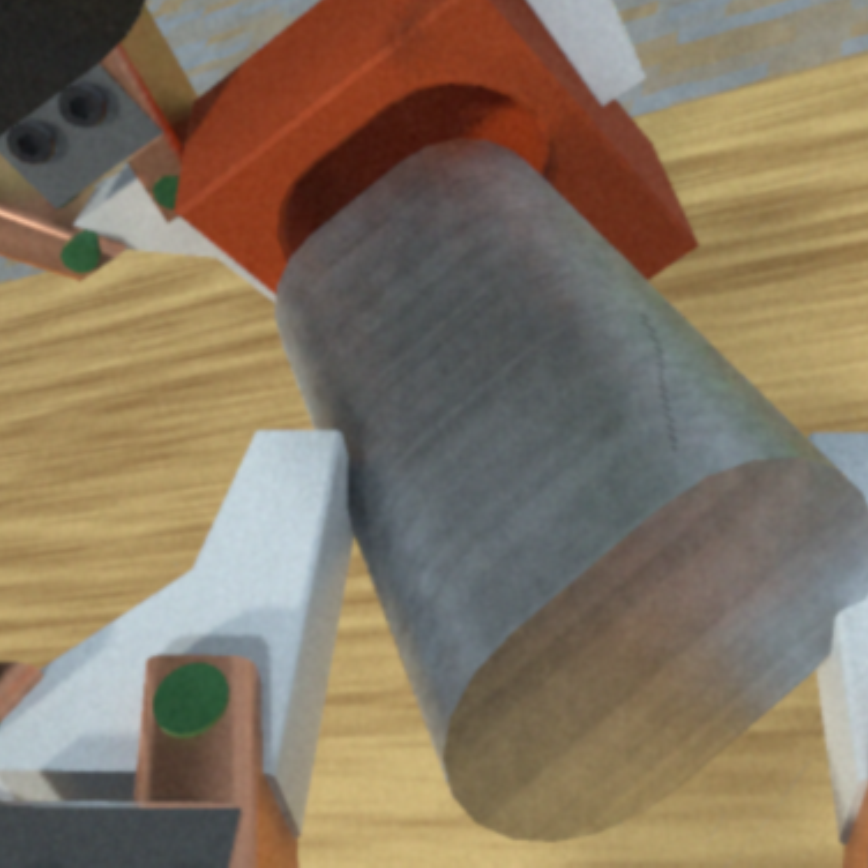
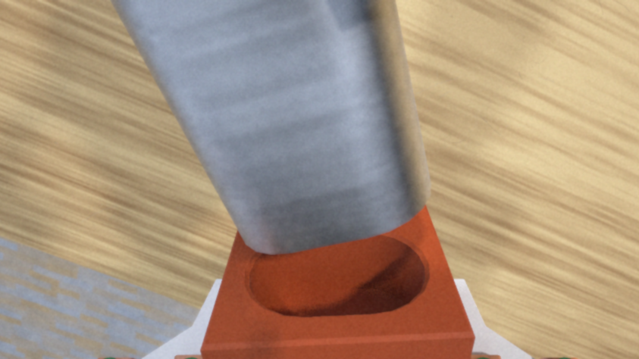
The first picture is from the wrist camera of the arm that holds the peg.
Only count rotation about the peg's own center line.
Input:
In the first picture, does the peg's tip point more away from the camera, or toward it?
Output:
away

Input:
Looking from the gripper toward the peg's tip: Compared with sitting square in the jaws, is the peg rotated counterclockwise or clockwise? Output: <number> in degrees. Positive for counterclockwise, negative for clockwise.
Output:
33

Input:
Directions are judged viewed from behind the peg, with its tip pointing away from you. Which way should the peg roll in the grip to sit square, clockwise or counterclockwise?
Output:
clockwise

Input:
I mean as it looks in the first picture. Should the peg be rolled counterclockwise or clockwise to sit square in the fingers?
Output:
clockwise

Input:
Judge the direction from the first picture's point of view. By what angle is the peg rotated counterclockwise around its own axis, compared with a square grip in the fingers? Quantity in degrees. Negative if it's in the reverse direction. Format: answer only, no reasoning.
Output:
33
